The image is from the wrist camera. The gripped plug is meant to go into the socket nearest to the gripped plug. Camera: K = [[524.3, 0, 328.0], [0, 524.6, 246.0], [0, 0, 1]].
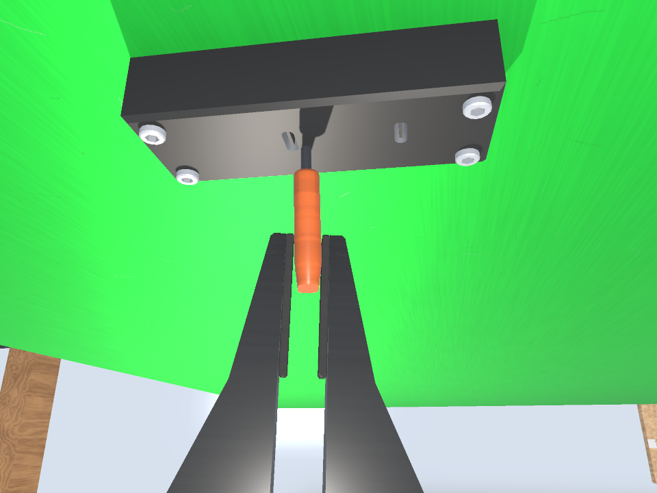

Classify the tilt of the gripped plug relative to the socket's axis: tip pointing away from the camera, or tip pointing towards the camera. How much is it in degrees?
3 deg towards

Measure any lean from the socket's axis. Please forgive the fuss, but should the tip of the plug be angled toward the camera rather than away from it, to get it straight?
No

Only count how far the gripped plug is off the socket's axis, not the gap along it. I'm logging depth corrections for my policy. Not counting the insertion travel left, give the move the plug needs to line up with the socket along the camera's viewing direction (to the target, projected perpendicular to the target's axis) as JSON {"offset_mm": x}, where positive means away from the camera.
{"offset_mm": -2.6}

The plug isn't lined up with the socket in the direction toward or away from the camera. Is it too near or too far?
Too far

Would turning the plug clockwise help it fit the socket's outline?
No.

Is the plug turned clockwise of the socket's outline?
Yes.

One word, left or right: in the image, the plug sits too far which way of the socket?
right

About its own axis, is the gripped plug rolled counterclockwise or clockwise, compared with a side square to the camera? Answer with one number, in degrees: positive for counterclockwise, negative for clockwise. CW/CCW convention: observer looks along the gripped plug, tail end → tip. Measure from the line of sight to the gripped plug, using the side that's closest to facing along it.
-1

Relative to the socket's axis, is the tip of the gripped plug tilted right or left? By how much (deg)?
2 deg left

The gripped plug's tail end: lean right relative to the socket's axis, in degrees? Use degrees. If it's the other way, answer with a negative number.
+2

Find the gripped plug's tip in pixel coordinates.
(305, 153)

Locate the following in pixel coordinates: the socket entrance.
(290, 141)

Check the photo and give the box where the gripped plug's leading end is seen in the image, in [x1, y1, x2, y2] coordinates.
[300, 145, 311, 160]

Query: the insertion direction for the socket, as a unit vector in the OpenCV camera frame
[0.00, -0.93, 0.35]

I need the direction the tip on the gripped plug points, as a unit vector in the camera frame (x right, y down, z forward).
[-0.03, -0.95, 0.30]

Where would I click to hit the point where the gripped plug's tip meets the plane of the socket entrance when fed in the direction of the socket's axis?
(305, 147)
